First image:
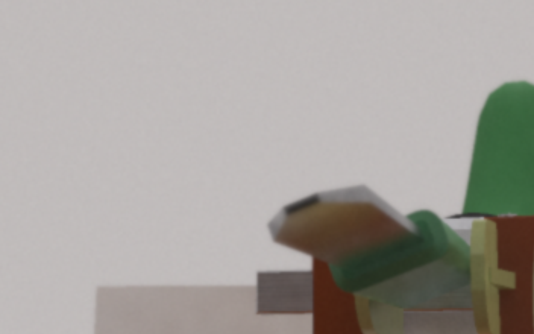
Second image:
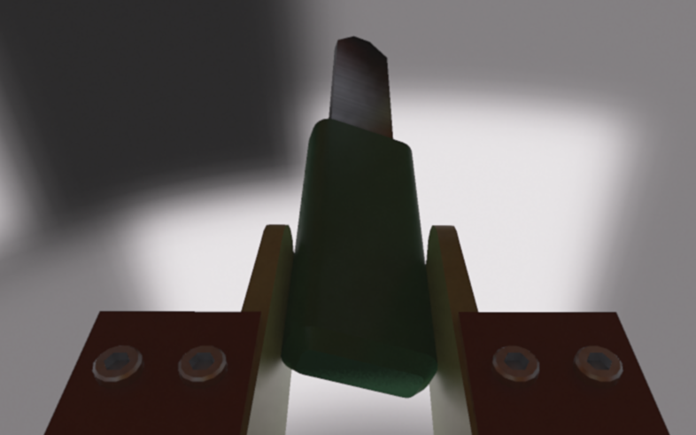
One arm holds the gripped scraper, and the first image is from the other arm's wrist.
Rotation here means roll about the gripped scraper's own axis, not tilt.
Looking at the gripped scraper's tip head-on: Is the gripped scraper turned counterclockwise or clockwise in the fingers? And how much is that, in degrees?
Counterclockwise, 20°

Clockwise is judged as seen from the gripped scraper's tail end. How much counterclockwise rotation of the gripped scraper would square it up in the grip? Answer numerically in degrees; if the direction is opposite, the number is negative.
20

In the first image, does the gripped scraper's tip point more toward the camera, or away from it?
Toward

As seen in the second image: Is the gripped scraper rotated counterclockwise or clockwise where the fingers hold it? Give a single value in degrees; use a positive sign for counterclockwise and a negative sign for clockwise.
-20
